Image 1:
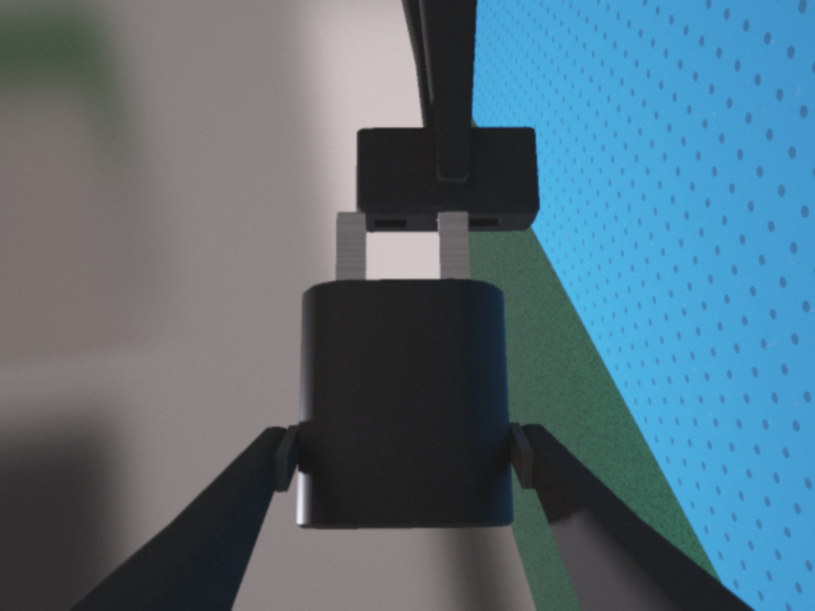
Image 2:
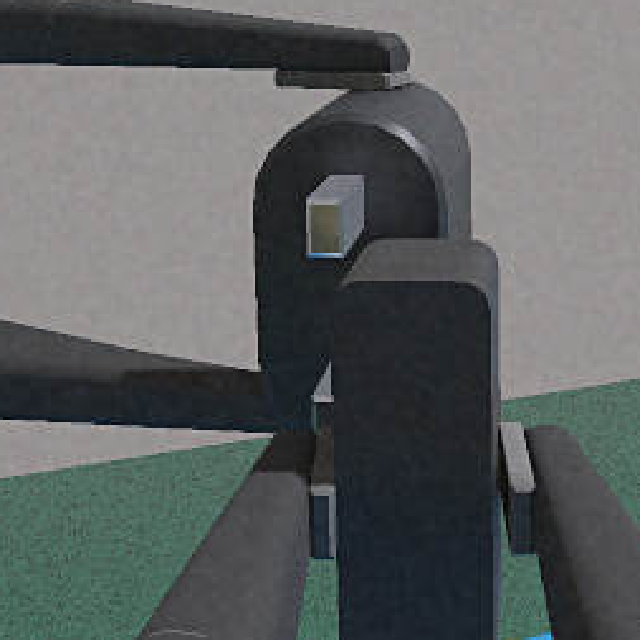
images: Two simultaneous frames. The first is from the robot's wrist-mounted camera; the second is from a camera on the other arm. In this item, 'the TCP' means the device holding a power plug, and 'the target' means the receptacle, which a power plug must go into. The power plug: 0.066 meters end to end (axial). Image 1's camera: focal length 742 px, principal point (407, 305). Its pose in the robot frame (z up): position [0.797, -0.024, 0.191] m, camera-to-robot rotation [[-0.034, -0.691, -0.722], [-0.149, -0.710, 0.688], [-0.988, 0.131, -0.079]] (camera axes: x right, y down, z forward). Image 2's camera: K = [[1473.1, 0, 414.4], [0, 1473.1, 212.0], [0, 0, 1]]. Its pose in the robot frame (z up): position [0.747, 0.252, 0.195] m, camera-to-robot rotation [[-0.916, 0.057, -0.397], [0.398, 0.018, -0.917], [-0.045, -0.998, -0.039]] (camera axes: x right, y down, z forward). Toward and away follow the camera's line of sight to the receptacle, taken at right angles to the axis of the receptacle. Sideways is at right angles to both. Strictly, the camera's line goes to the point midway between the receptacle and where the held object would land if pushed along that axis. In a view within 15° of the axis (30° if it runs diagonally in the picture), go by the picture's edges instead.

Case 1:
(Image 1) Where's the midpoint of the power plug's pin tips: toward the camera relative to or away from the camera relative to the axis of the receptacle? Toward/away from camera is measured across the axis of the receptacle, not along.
Toward

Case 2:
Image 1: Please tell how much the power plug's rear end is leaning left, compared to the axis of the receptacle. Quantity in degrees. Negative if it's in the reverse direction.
0

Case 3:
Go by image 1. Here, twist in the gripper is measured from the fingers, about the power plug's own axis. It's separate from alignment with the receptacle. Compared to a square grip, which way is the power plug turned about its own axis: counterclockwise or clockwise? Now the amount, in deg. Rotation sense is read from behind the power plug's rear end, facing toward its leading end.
0°
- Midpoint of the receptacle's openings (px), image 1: (437, 222)
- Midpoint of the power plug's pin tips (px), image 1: (402, 213)
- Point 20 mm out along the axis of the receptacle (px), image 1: (439, 305)
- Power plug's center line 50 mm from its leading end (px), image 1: (404, 445)
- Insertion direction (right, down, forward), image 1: [-0.01, -0.97, 0.25]
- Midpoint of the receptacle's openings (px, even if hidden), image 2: (429, 408)
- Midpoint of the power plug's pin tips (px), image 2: (327, 328)
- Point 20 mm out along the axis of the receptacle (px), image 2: (443, 357)
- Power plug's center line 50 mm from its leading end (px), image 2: (381, 238)
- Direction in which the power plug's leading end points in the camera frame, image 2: [-0.10, 0.18, -0.98]
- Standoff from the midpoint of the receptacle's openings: 2.1 mm
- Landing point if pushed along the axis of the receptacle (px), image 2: (324, 333)
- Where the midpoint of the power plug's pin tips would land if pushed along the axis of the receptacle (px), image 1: (402, 204)

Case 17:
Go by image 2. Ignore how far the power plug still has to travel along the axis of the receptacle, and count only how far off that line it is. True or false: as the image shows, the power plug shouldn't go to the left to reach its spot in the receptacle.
True
